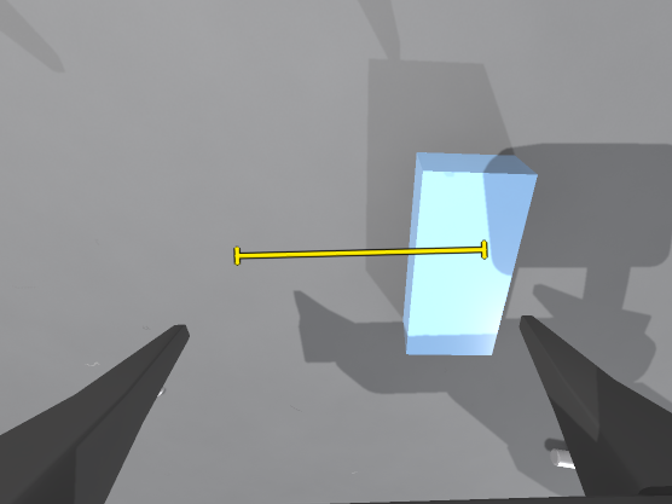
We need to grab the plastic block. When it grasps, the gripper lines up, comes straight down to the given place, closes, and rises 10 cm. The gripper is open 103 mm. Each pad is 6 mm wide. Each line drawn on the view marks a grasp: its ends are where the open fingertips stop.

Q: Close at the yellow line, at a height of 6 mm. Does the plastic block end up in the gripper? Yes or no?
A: No
